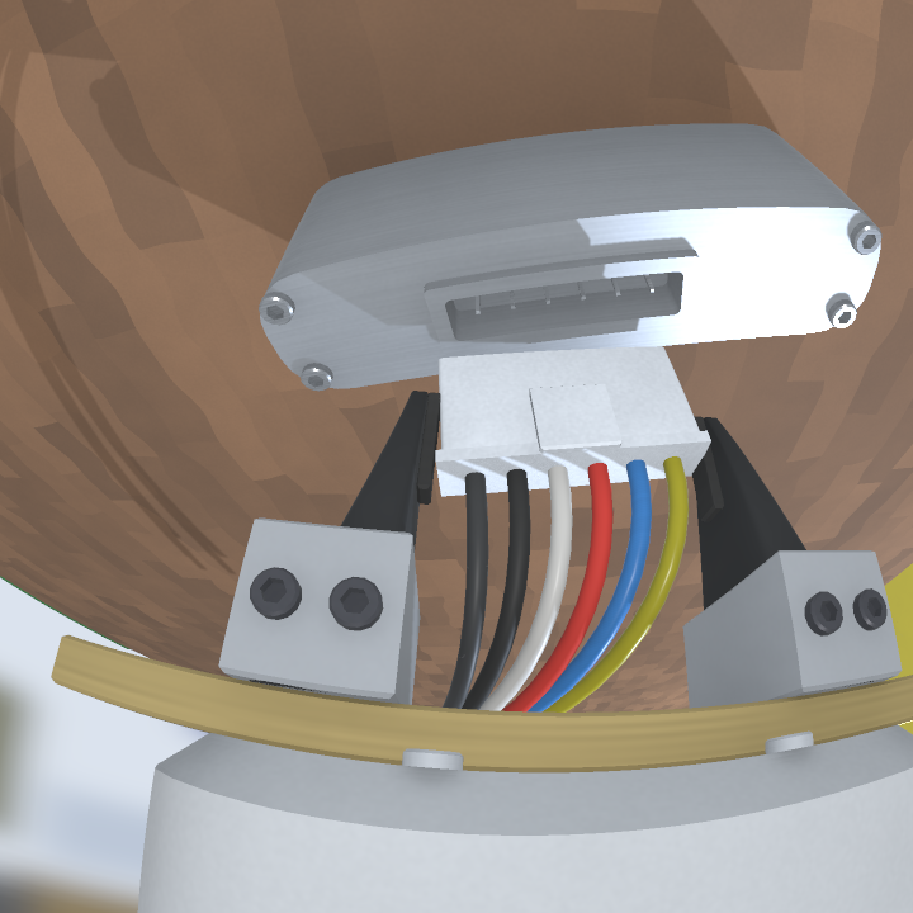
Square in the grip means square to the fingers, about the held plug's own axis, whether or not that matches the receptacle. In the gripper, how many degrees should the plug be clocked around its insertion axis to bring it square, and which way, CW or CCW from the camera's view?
6° CW
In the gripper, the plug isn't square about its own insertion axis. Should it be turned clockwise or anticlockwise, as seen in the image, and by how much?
clockwise, 6°
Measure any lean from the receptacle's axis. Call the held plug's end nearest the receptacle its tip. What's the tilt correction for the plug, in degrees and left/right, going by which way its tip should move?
4° right
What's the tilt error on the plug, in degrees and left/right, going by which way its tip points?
4° left
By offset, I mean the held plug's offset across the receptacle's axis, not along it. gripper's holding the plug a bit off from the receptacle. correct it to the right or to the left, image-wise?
to the right
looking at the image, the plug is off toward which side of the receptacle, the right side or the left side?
the left side
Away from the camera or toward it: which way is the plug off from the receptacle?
away
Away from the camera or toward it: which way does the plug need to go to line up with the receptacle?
toward
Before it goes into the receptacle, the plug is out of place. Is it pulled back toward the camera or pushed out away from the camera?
Pushed out
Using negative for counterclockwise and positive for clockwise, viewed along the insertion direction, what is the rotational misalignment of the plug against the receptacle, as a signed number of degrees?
+9°
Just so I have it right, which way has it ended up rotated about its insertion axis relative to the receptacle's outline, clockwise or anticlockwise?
Clockwise
